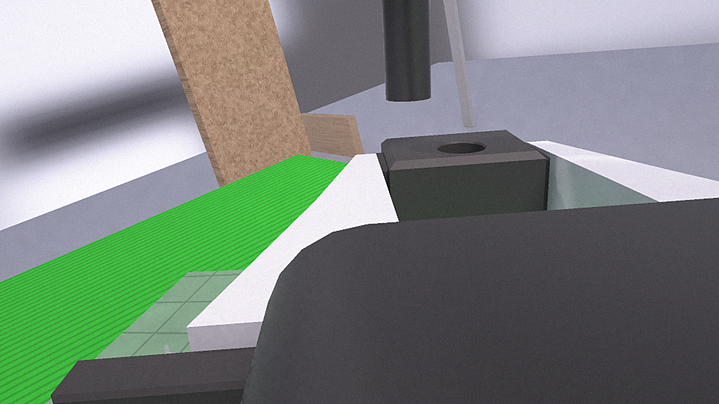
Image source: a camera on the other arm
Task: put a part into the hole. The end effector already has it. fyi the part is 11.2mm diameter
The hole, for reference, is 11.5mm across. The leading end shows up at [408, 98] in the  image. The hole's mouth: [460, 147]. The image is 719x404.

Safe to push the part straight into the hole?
Not yet. Move the part 12.6 mm right and 4.7 mm to the near side. Then push it straight in.
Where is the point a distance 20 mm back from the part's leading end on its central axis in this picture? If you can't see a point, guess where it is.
[405, 12]
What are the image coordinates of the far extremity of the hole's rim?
[459, 141]
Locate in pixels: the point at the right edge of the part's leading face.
[431, 97]
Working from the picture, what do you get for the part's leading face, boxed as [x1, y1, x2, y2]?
[385, 94, 431, 101]
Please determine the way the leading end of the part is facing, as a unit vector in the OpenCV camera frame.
[0.06, 0.94, 0.34]
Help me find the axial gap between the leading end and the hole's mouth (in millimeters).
11.7 mm
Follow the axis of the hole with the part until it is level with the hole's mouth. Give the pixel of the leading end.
[409, 144]
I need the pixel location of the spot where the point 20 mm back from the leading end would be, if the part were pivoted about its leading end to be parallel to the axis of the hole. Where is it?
[405, 12]
